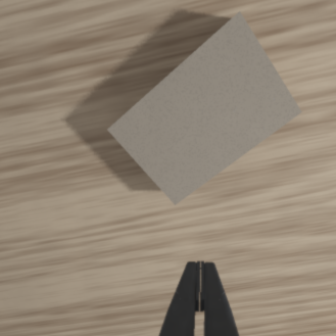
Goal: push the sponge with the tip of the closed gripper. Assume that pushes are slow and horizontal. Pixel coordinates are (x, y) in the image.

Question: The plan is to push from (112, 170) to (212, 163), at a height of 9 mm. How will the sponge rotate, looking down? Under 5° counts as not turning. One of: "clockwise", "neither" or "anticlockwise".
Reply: anticlockwise
